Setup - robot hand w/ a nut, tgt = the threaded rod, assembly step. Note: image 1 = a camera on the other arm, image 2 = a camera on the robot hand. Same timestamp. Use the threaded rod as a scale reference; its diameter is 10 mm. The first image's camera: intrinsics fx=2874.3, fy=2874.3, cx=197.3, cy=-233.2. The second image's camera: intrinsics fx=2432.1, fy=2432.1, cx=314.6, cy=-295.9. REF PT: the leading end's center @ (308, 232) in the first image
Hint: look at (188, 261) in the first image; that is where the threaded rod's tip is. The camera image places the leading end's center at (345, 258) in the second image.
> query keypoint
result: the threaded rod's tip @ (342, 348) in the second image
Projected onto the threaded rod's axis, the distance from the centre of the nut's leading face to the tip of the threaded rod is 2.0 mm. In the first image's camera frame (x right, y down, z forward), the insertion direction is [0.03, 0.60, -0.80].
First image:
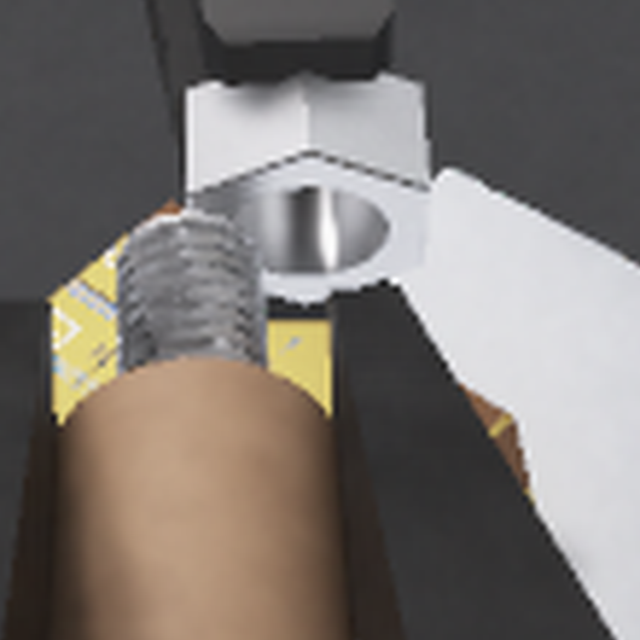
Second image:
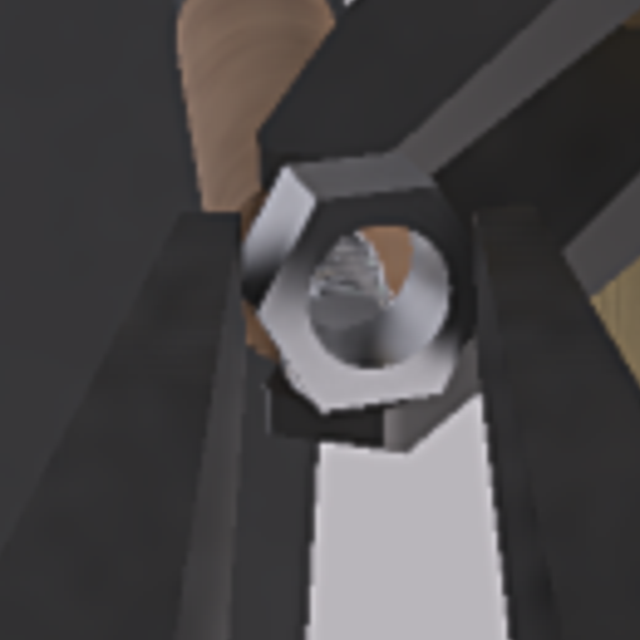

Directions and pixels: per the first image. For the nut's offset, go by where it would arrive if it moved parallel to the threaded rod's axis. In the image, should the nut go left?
Yes

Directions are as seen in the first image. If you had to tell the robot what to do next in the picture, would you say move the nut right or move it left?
I'd say move it left.

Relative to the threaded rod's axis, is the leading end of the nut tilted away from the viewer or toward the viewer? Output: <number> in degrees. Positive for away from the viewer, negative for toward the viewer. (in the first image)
10.5

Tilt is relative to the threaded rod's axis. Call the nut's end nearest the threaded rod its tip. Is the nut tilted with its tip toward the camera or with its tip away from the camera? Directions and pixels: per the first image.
It's tilted 10.5° with its tip away from the camera.
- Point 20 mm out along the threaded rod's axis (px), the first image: (181, 55)
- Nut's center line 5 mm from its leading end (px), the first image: (304, 170)
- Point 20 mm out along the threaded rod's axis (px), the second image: (374, 464)
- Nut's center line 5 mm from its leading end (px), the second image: (364, 281)
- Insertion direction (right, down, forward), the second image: [-0.10, -0.15, 0.98]
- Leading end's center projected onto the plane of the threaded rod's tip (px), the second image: (342, 249)
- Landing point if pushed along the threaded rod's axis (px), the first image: (310, 254)

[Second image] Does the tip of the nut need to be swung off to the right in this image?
Yes.

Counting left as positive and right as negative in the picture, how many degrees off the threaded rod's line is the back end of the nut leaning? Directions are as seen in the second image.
-10.4°

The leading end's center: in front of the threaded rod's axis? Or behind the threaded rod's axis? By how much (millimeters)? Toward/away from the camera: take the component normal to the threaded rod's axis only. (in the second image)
7.8 mm in front

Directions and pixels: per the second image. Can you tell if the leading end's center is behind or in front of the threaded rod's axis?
In front
